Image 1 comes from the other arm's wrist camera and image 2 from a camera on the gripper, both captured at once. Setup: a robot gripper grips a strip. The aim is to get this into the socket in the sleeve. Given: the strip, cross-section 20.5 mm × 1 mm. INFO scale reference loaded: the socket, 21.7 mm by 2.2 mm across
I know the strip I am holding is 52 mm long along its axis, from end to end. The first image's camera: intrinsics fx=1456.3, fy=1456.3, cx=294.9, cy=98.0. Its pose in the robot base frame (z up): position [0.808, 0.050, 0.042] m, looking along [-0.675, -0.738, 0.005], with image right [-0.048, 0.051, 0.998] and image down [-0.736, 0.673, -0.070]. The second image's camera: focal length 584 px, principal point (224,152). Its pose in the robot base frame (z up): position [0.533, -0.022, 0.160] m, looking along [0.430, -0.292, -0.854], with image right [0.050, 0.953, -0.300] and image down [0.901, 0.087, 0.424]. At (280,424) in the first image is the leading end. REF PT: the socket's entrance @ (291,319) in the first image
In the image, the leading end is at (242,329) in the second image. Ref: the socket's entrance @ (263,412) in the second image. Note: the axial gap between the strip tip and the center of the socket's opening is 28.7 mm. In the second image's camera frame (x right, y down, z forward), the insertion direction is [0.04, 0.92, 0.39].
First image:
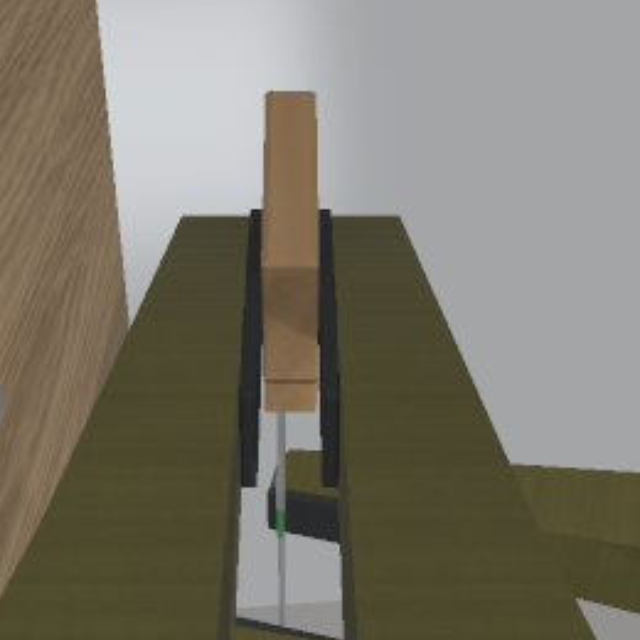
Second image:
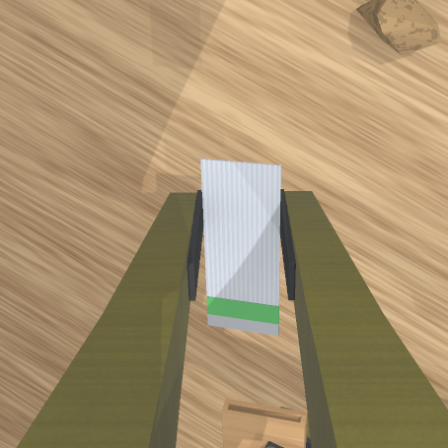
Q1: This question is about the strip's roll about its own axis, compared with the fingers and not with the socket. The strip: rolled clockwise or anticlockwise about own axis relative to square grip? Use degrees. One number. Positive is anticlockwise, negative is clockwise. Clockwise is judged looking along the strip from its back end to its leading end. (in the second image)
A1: -13
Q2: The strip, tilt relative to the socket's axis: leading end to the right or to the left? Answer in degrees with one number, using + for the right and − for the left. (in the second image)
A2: -1
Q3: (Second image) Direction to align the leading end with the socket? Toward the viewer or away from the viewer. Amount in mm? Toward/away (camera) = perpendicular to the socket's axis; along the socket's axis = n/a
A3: 3 mm toward
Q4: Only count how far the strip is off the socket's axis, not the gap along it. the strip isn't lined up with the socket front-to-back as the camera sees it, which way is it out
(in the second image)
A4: back, away from the camera
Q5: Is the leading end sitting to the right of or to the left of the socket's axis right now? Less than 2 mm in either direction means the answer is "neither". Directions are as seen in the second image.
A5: Left
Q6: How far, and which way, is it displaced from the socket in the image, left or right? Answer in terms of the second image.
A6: 6 mm left
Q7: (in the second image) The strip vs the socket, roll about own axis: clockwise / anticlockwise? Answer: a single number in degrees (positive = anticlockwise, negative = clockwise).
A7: 0
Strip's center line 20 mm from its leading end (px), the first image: (281,510)
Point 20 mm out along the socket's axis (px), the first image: (291,424)
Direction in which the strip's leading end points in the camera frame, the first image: [0.00, -0.75, -0.67]
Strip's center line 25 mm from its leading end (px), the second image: (241,254)
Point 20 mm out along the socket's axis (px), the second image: (263,360)
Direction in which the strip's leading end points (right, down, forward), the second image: [0.03, 0.92, 0.39]
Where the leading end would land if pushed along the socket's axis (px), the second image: (245,405)
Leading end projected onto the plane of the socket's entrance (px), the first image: (279,278)
